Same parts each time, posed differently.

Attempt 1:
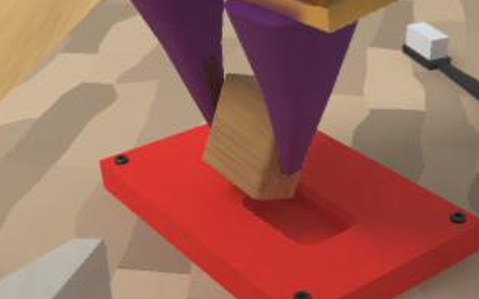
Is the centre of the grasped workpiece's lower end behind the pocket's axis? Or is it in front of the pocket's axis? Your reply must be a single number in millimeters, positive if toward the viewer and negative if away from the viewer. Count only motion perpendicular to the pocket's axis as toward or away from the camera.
-7

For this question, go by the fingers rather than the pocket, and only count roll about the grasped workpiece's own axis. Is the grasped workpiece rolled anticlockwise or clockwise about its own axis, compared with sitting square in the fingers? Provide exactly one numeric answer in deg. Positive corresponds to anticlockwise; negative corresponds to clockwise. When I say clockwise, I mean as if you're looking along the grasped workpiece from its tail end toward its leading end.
1
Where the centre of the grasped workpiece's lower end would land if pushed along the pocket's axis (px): [248, 200]

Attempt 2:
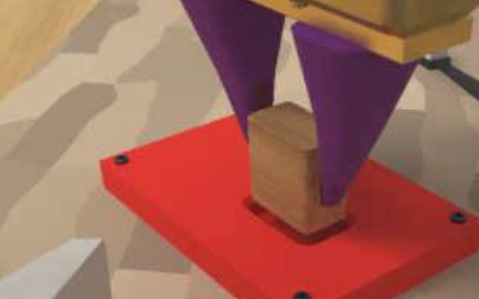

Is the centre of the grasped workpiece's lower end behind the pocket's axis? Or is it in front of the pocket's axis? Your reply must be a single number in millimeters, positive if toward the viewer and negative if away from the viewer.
0

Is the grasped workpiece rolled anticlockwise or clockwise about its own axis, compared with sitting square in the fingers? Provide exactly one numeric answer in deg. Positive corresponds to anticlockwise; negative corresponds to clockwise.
0
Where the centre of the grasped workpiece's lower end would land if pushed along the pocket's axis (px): [298, 211]

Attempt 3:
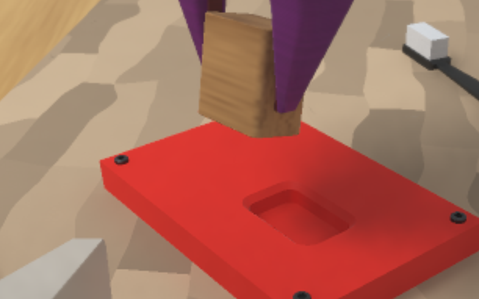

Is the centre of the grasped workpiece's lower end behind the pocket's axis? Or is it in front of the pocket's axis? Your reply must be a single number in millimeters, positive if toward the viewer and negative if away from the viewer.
4

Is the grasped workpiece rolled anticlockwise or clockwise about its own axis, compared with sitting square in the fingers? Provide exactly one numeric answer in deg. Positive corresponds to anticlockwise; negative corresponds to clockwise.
-1
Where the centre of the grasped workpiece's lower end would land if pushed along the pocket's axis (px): [253, 219]
